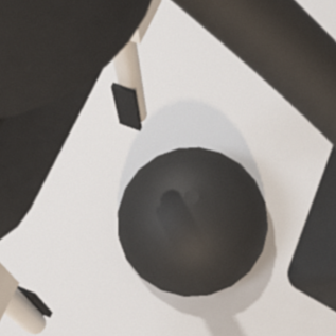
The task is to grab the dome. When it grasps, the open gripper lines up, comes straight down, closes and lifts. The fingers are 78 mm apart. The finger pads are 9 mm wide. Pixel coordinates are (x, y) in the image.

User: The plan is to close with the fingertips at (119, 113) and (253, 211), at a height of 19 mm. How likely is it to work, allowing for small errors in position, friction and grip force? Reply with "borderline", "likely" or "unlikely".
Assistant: unlikely
